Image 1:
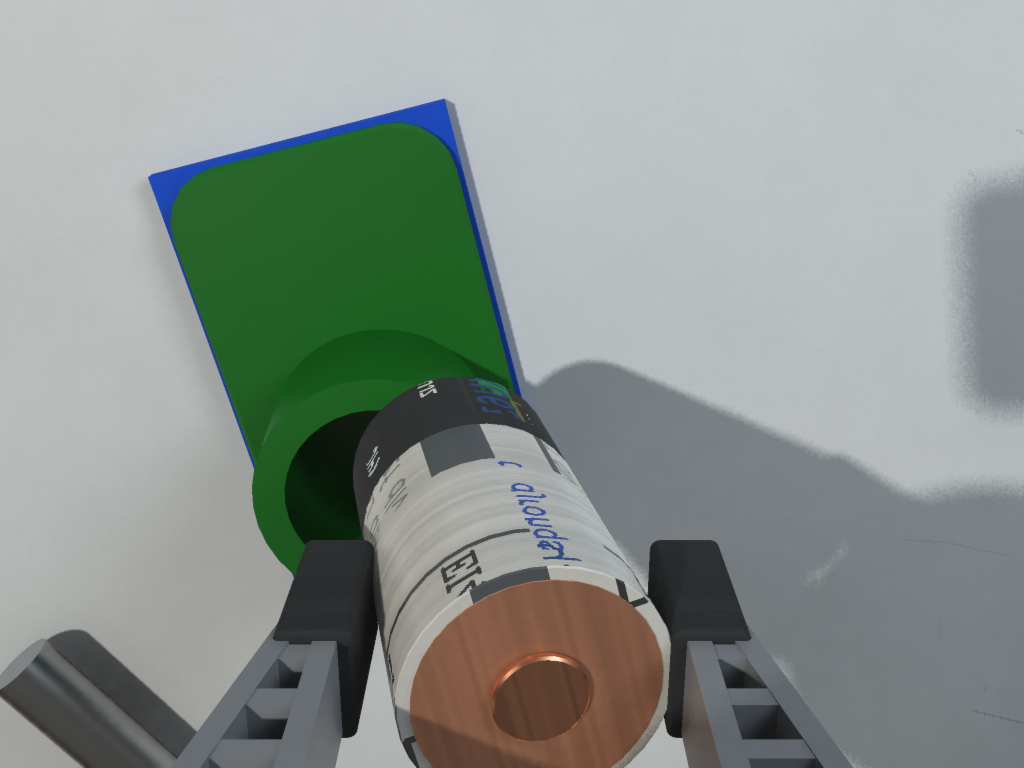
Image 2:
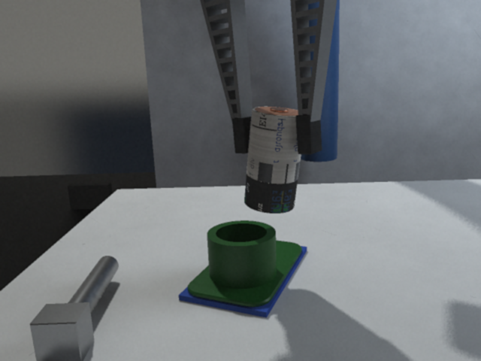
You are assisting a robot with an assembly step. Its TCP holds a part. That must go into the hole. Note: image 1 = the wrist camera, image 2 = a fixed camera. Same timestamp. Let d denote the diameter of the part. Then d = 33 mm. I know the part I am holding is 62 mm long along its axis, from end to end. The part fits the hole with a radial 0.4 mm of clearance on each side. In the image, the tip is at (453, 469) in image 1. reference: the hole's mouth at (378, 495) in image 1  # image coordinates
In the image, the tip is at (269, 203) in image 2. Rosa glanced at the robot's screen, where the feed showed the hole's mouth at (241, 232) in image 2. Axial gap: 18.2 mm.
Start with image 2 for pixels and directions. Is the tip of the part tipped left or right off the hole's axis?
left
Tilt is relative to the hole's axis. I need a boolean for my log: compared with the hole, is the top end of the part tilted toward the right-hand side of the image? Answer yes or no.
yes
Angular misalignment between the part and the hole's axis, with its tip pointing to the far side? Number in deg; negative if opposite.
5
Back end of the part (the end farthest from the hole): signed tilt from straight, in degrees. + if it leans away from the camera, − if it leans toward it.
-5°
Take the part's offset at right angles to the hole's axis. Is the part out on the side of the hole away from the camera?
Yes
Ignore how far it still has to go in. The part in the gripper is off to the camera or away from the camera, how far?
Away from the camera, 3 mm.
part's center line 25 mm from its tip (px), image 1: (481, 543)
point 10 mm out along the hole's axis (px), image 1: (375, 521)
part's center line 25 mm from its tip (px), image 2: (273, 167)
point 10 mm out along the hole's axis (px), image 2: (240, 217)
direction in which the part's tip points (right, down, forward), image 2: [-0.08, 0.94, 0.33]
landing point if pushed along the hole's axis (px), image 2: (269, 229)
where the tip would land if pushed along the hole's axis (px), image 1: (451, 426)
